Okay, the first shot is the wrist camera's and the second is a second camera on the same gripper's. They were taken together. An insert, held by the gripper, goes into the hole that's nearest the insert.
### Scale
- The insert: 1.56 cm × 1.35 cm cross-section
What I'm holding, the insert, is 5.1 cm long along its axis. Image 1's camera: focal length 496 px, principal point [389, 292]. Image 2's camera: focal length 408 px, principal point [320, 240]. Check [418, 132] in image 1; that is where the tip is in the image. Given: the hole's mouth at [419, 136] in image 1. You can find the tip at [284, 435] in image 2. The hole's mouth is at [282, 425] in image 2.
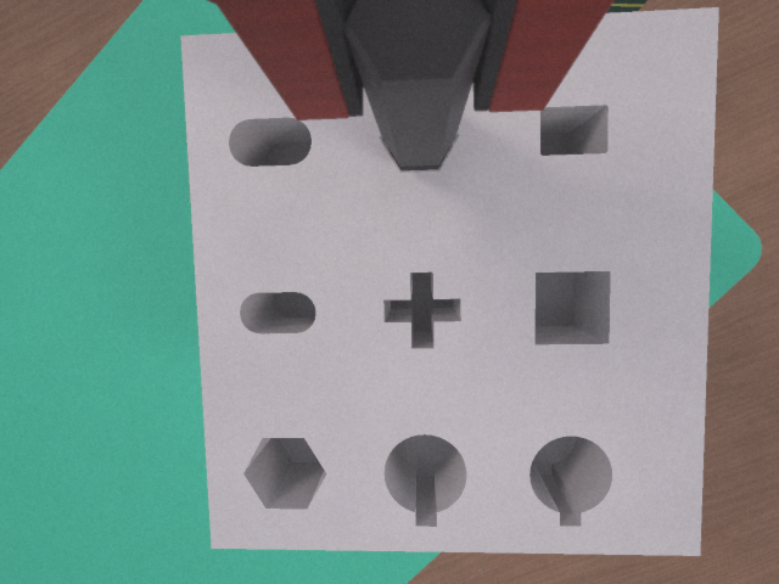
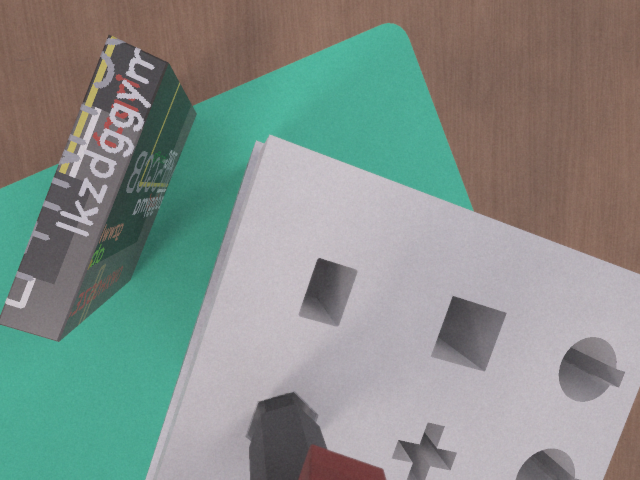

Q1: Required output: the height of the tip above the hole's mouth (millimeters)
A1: 3.7

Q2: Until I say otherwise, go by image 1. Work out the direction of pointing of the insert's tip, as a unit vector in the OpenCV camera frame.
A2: [0.06, -0.09, 0.99]

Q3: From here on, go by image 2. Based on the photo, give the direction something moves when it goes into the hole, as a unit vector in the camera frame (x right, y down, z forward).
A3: [-0.20, -0.12, 0.97]

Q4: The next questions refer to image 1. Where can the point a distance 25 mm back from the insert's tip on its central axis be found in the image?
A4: [418, 94]

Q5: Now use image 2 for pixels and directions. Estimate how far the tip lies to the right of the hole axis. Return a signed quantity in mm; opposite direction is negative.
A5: 0.0

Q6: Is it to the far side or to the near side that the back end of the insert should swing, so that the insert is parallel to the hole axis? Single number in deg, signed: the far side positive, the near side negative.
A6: 0.0

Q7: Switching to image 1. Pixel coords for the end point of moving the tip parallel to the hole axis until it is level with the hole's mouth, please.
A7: [418, 136]

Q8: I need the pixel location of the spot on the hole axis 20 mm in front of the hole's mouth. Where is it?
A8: [418, 110]

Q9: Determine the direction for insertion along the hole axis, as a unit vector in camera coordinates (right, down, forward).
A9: [0.06, -0.09, 0.99]

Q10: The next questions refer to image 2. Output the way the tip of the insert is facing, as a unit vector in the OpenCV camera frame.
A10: [-0.20, -0.12, 0.97]

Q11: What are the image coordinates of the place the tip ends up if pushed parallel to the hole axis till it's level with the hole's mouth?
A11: [282, 425]
